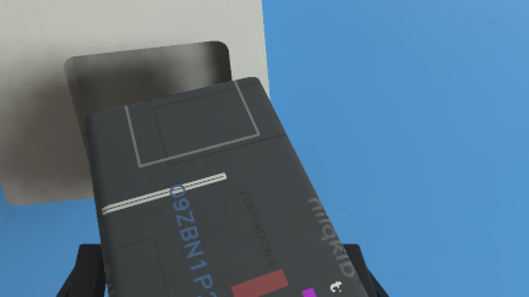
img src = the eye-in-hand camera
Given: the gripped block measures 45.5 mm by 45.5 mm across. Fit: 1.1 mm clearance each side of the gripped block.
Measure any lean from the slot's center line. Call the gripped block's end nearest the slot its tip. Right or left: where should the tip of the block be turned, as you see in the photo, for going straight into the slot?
right

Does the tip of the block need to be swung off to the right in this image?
Yes.

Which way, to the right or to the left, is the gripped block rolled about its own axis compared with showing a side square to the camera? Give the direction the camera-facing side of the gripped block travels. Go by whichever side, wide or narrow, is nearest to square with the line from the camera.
right

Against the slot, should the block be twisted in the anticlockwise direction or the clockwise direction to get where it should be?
anticlockwise

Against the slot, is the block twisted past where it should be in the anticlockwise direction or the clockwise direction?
clockwise

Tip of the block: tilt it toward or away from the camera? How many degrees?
Away, 16°

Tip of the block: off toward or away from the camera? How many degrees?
Toward, 16°

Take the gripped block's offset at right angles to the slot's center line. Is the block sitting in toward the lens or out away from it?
in

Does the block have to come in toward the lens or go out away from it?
out

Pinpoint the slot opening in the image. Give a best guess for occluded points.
(156, 115)

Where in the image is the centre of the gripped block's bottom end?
(172, 142)

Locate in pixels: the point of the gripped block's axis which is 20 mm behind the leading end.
(194, 215)

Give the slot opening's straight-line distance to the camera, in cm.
15.4 cm

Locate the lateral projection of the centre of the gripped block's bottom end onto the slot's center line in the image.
(153, 146)

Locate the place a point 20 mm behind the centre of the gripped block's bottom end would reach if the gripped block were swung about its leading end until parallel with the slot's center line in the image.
(170, 204)

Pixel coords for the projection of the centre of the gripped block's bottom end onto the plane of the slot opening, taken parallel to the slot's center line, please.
(174, 111)
